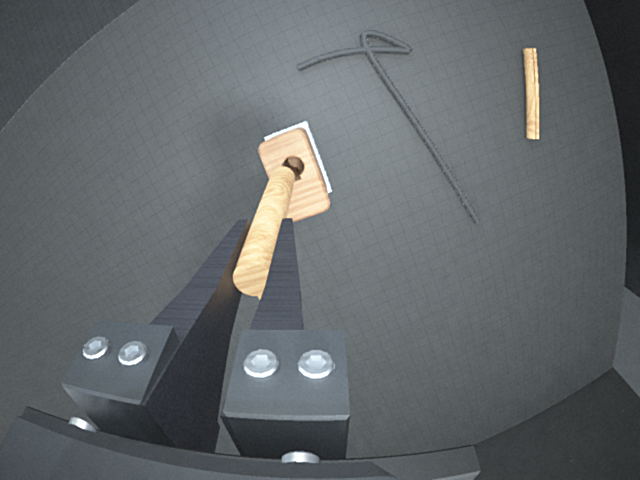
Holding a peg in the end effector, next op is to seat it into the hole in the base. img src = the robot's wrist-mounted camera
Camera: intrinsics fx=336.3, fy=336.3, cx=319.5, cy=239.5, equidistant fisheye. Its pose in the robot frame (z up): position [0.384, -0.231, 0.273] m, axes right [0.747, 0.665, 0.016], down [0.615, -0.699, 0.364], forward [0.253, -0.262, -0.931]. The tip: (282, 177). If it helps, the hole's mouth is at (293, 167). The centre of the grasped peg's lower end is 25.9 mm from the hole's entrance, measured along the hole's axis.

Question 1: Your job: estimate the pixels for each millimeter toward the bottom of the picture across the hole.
1.7
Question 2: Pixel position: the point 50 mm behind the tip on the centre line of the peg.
(268, 225)
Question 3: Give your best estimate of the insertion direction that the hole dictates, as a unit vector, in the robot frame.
[0.00, 0.00, -1.00]
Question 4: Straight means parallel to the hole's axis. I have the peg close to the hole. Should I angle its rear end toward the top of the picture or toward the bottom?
Top
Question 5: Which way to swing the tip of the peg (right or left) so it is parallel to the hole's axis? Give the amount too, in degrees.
left, 1 deg
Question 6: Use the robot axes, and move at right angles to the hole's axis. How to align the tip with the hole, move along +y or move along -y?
+y
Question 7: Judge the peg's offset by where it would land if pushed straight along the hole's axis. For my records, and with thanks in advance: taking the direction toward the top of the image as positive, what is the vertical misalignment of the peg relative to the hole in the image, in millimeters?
-1 mm
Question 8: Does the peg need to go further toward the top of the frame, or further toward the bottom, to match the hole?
Further toward the top
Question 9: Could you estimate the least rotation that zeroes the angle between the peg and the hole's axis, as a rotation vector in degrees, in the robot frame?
[-8, -5, 0]
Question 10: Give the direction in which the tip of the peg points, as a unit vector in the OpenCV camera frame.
[0.01, -0.51, 0.86]
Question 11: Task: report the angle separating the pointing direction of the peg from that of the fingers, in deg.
0 deg
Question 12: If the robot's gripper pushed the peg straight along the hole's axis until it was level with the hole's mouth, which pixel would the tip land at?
(287, 169)
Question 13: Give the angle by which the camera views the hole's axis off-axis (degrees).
10 deg
